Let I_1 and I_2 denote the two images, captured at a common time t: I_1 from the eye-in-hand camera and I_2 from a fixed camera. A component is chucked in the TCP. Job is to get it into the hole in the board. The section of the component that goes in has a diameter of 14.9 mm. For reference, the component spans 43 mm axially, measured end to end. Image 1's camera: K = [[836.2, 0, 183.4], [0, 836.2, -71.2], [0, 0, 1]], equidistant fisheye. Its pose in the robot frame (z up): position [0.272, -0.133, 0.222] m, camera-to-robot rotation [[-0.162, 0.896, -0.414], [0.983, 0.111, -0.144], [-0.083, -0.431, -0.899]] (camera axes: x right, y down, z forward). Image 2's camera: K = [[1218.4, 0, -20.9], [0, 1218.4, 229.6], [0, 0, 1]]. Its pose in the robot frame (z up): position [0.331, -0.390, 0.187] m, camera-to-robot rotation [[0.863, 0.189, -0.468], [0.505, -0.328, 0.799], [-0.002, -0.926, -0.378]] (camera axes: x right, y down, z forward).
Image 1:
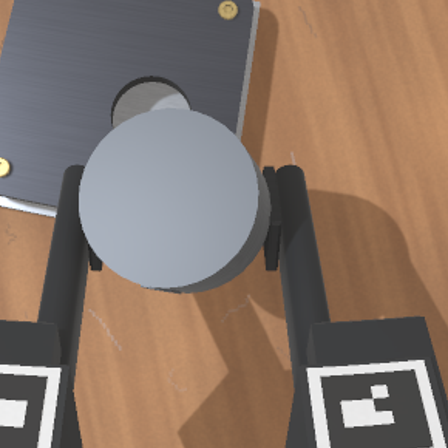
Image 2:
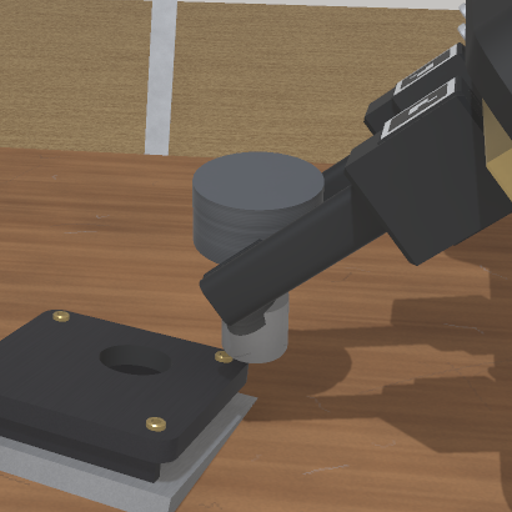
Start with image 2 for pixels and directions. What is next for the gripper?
Tilt the component's back end 5 degrees right and 12 degrees away from the camera, pivoting on its leading end. Shift the component 26.3 mm left and 9.6 mm towards the camera. Then slide it straight in.
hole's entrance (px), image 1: (151, 115)
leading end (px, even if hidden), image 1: (219, 232)
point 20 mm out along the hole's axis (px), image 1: (147, 92)
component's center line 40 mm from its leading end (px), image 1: (170, 199)
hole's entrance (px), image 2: (135, 359)
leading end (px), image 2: (254, 345)
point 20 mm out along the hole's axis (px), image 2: (142, 277)
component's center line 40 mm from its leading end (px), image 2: (257, 191)
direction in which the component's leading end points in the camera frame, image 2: [0.09, 0.87, 0.48]
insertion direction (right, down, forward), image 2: [-0.04, 0.95, 0.31]
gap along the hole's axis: 2.9 mm
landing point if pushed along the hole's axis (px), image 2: (252, 356)
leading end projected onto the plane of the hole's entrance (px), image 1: (218, 233)
